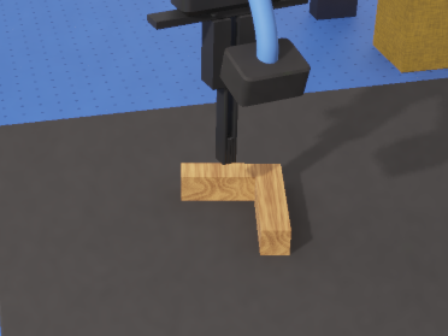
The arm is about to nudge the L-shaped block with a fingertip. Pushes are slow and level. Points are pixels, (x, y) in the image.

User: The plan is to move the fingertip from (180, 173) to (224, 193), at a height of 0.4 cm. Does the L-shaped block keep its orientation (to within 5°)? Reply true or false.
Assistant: false
